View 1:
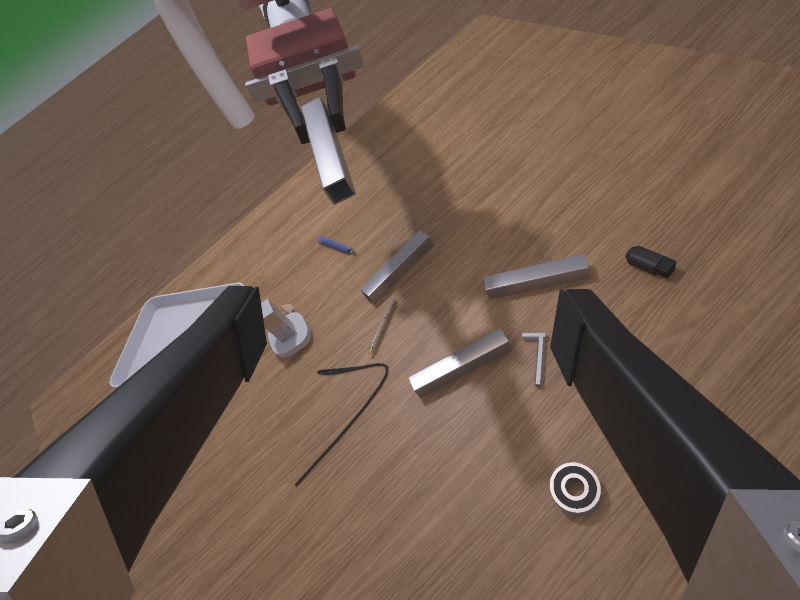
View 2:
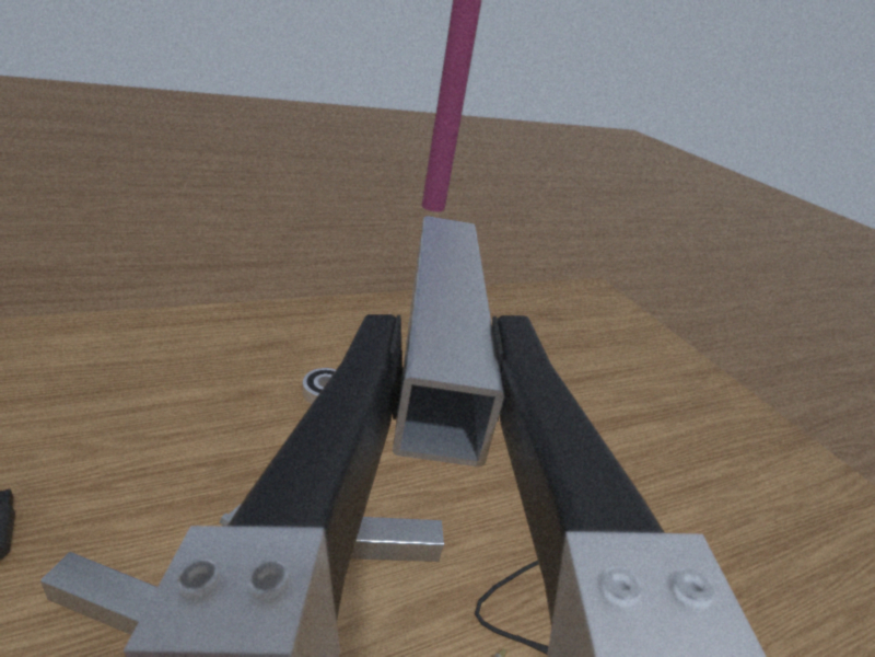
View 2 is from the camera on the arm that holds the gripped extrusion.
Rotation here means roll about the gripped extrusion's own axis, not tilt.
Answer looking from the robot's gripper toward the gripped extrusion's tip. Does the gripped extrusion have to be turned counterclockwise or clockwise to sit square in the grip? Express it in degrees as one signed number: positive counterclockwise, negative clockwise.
10
